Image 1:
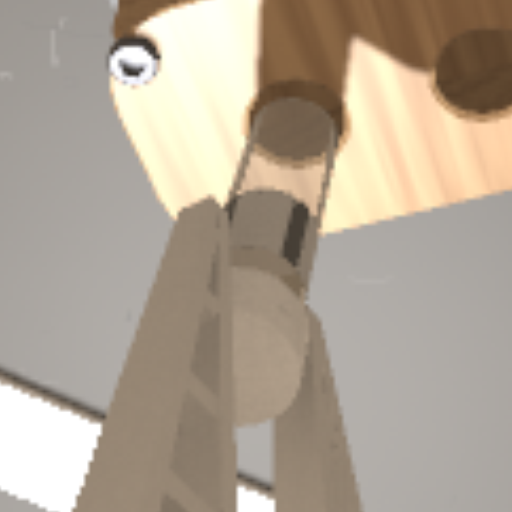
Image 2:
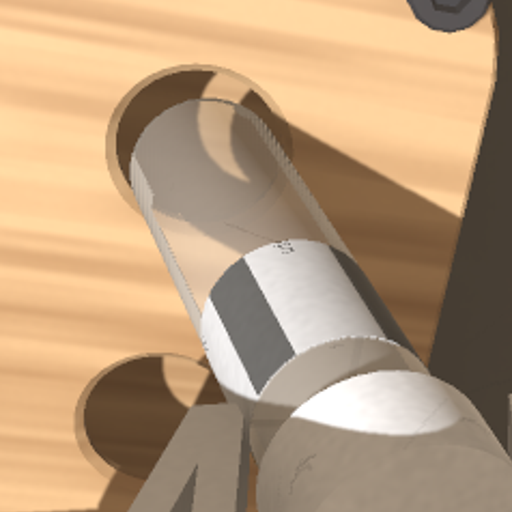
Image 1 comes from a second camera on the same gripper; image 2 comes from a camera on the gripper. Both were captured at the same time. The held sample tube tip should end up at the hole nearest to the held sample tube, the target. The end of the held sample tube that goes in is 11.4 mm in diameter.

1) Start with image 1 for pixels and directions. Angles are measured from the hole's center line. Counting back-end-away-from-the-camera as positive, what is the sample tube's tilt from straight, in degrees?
-9 degrees

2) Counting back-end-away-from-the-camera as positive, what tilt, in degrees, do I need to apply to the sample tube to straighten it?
9 degrees

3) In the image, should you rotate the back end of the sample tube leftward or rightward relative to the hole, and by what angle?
Rightward, 6°

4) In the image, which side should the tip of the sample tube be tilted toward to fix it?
Left

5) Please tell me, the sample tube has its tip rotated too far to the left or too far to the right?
Too far to the right.
